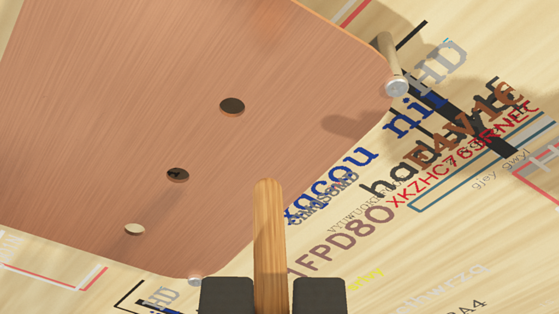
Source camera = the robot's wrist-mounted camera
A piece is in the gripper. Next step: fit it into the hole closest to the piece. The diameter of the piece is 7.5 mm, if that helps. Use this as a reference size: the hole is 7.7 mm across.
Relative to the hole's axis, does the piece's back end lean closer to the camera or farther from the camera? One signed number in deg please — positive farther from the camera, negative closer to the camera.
1

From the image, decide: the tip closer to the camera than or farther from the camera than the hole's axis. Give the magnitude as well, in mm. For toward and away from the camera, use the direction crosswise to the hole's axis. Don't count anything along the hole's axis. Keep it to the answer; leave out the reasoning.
closer, 2 mm
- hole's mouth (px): (232, 107)
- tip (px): (267, 181)
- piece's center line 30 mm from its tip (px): (271, 285)
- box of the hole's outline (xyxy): [219, 97, 245, 117]
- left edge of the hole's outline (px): (219, 107)
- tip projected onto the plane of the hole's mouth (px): (267, 103)
